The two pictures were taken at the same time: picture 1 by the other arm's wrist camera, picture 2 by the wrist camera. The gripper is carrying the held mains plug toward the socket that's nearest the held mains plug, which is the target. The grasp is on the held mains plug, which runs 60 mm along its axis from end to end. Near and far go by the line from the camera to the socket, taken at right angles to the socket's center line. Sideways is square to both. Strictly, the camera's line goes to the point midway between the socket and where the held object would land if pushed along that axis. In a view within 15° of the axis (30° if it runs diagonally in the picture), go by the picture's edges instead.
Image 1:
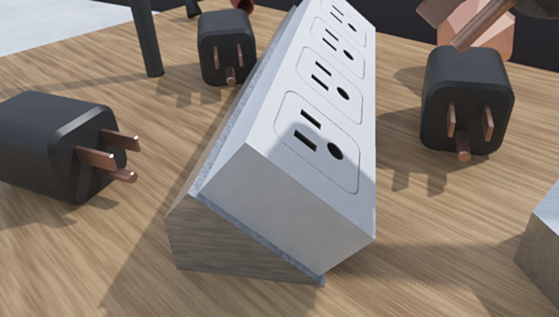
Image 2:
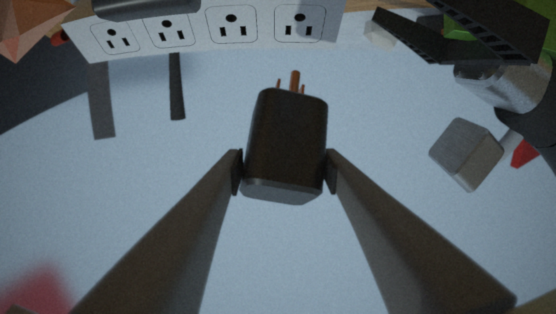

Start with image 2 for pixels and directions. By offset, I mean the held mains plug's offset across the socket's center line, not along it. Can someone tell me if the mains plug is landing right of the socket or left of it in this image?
It's landing left of it.
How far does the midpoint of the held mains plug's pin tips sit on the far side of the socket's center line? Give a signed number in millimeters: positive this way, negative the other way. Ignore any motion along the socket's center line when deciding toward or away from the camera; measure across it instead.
-3
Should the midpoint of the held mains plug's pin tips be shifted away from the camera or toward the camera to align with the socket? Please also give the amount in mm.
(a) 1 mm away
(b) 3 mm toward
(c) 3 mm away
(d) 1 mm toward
c
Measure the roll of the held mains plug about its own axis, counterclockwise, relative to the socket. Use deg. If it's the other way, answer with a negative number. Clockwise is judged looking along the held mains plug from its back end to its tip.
-11.7
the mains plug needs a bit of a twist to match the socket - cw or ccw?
ccw
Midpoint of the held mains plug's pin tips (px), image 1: (439, 32)
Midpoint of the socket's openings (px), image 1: (321, 139)
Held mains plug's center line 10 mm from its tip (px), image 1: (470, 1)
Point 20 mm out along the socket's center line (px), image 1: (368, 96)
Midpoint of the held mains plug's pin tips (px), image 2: (292, 78)
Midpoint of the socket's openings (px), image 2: (299, 24)
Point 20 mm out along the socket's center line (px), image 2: (301, 48)
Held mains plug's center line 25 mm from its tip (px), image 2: (287, 122)
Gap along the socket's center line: 43 mm
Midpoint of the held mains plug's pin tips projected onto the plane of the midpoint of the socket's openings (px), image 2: (289, 21)
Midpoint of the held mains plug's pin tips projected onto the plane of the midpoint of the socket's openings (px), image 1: (328, 134)
